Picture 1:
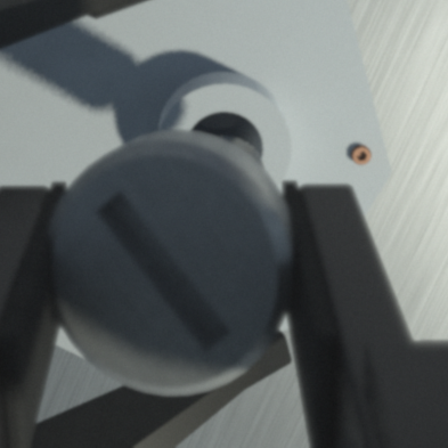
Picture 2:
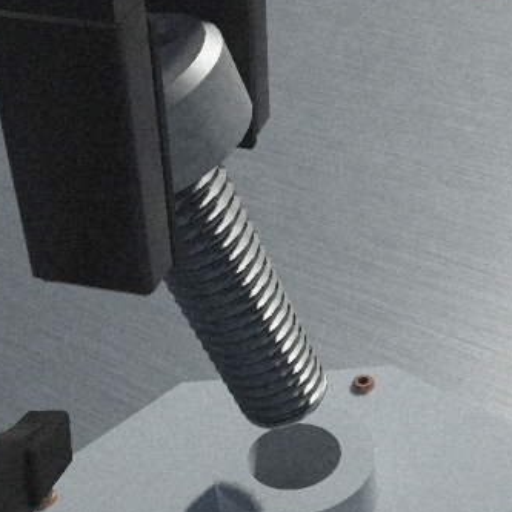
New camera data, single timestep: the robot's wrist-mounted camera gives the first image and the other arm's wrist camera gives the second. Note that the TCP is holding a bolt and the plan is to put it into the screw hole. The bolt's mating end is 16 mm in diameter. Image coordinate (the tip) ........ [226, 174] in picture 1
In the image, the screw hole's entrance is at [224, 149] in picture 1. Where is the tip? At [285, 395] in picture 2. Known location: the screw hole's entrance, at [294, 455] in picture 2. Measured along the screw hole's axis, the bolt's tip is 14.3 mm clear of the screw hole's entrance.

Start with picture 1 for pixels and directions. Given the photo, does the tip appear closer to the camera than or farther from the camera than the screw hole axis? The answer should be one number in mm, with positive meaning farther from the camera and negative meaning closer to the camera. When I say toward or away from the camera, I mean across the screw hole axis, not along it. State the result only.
0.0
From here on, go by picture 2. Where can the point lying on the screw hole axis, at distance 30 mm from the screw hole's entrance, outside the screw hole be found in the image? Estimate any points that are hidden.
[275, 321]
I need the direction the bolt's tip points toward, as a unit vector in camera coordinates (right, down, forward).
[0.30, 0.71, 0.64]
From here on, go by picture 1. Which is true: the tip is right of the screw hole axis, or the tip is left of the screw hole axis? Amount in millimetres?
0.0 mm
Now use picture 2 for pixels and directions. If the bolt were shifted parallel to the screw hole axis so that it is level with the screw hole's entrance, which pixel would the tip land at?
[293, 455]
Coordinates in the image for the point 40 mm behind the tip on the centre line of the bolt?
[189, 217]
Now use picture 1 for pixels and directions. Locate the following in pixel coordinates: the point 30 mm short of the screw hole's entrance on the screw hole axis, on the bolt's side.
[230, 208]
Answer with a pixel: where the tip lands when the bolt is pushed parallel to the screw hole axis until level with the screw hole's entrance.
[223, 149]
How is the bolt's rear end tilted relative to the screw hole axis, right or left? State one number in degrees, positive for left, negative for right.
+8
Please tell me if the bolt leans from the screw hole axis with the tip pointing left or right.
Right
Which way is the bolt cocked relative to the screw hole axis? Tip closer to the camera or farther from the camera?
Farther
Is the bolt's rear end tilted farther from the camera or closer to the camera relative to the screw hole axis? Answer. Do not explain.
Closer
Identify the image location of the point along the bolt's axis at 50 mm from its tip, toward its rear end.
[184, 237]
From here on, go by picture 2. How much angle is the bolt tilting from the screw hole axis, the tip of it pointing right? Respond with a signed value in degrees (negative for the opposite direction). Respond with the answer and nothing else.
+15
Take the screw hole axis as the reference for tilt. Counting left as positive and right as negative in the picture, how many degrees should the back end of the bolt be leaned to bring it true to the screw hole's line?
-15°
